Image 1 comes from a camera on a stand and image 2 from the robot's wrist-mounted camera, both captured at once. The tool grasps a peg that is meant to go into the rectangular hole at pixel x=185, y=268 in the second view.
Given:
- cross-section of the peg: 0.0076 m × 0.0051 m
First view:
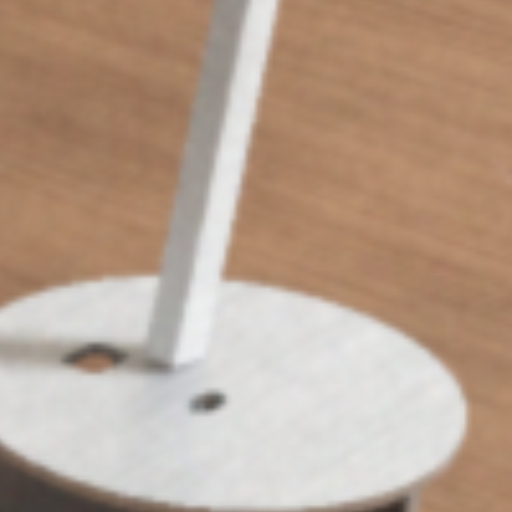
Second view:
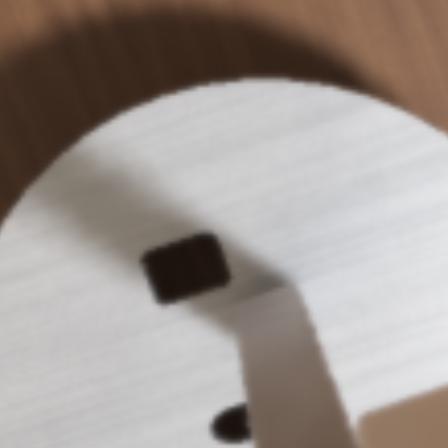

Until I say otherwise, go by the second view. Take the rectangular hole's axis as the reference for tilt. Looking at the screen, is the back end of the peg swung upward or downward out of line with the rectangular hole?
upward
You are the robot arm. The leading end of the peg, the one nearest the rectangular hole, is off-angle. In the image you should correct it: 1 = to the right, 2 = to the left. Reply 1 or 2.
1
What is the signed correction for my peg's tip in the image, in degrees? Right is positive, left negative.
8.1°
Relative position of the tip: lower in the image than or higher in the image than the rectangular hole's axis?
lower
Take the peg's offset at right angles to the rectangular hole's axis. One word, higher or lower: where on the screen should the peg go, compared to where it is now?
higher
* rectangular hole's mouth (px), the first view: (95, 358)
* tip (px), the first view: (173, 354)
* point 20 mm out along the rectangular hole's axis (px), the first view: (110, 216)
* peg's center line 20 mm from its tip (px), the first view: (203, 207)
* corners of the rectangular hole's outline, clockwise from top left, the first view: (56, 361), (95, 340), (133, 355), (95, 376)
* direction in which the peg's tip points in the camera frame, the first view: [-0.14, 0.88, 0.45]
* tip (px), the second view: (271, 316)
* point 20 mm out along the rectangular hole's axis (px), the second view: (157, 312)
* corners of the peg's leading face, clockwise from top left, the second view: (229, 305), (298, 281), (314, 327), (245, 351)
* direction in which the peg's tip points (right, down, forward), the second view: [-0.02, -0.22, 0.98]
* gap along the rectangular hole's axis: 0.7 mm
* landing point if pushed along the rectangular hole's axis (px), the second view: (272, 314)
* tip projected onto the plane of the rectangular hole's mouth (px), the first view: (172, 359)
